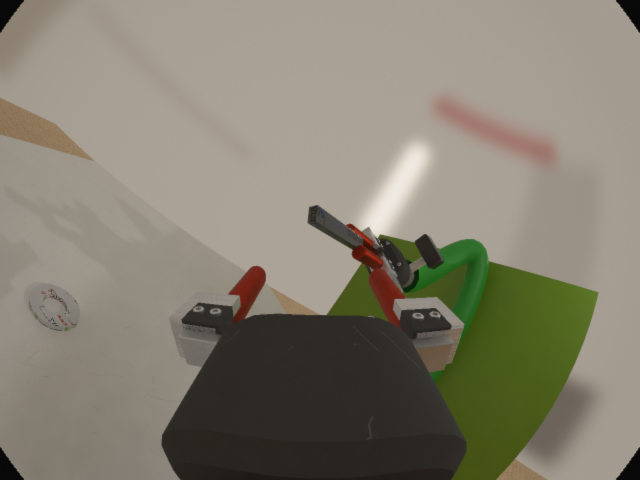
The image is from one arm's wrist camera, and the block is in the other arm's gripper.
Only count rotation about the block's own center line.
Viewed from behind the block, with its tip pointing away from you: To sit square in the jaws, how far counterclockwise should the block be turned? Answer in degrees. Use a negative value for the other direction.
-28
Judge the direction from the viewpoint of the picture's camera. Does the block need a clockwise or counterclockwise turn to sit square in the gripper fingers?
counterclockwise
